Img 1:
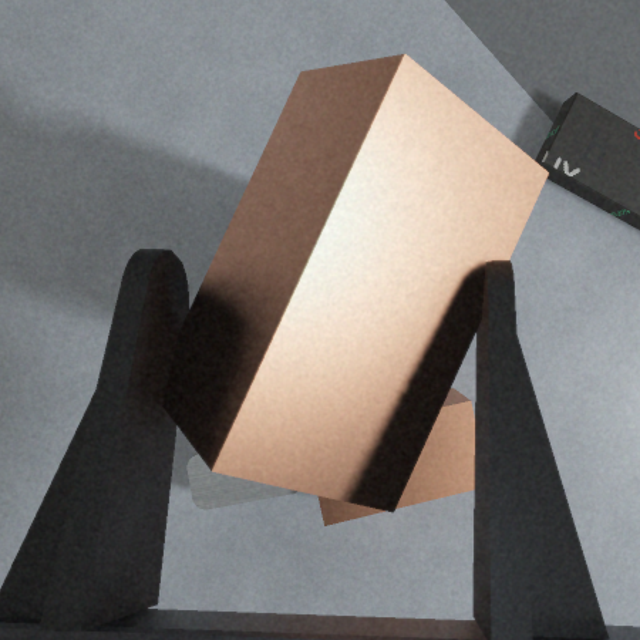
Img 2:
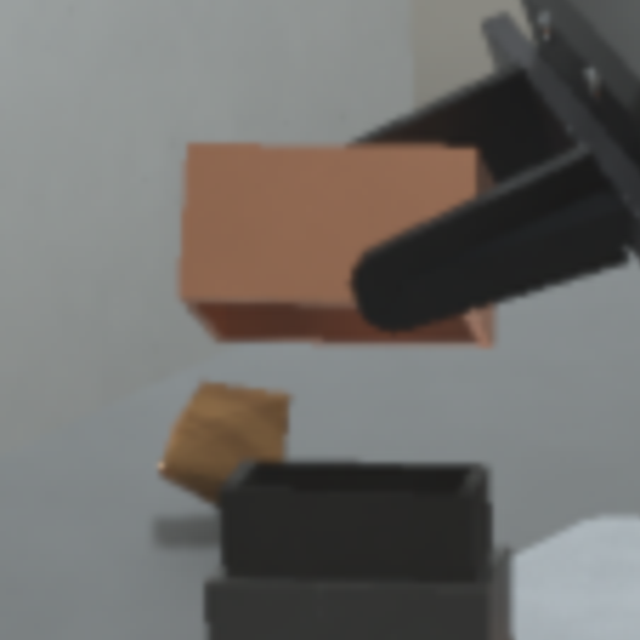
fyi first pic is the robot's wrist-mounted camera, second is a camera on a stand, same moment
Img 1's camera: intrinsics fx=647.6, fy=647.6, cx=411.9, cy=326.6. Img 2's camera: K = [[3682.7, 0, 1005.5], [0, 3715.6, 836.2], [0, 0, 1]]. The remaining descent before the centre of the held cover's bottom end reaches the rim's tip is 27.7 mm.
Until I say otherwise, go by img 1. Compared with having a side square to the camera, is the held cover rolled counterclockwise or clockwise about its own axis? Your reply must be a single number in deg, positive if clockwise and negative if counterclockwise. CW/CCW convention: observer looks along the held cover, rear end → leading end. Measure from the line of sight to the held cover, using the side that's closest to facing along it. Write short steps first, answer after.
Across its leading end, its midline runs from (234, 415) to (370, 121)
Square to the camera, that would run from (244, 417) to (361, 116)
So it's rolled about 4° clockwise
Answer: 4
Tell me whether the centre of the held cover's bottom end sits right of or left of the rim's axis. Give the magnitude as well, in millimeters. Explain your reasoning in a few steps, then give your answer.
Leading end at (302, 267), rim at (287, 277)
Gap along the axis ≈ 27.7 mm
Pushed straight on, it lands at (307, 273)
Its miss has a component of 20.5 px right
Scale that way ≈ 4.96 px/mm
Offset = 20.5 / 4.96 = 4.1 mm
Answer: 4.1 mm right
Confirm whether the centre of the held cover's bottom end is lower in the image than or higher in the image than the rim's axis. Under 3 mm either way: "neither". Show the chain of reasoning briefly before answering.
Leading end at (302, 267), rim at (287, 277)
Gap along the axis ≈ 27.7 mm
Pushed straight on, it lands at (307, 273)
Its miss has a component of 4.0 px up in the image
Scale that way ≈ 4.9 px/mm
Offset = 4.0 / 4.9 = 0.8 mm
Answer: neither
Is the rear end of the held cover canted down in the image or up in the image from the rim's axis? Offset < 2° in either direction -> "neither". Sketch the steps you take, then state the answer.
Leading end at (302, 267)
20 mm back along its center line: (364, 292)
If it were straight, that would be at (297, 261)
The difference has a component of 29.7 px down in the image
At about 7.42 px/mm, that's 29.7 / 7.42 = 4.0 mm
Its rear end leans asin(4.0 / 20) = 12° that way, so its leading end points up in the image
Answer: down
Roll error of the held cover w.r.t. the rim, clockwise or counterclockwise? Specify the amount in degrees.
1° clockwise
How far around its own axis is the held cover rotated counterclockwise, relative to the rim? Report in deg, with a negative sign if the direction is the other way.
-1
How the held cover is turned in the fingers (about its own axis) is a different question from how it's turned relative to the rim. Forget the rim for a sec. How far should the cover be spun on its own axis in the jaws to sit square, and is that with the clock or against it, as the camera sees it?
28 degrees against the clock
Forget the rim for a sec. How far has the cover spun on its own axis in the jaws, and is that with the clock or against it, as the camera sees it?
28 degrees with the clock
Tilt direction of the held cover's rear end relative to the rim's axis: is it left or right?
right
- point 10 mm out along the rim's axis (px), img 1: (283, 276)
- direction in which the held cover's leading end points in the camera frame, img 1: [-0.56, -0.24, 0.79]
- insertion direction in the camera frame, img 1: [-0.13, -0.05, 0.99]
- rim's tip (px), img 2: (355, 477)
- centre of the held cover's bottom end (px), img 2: (339, 323)
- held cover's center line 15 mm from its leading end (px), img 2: (343, 243)
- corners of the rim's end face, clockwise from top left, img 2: (243, 458), (490, 464), (471, 496), (217, 490)
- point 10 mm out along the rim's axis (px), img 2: (353, 423)
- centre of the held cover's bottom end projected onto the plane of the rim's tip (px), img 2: (346, 471)
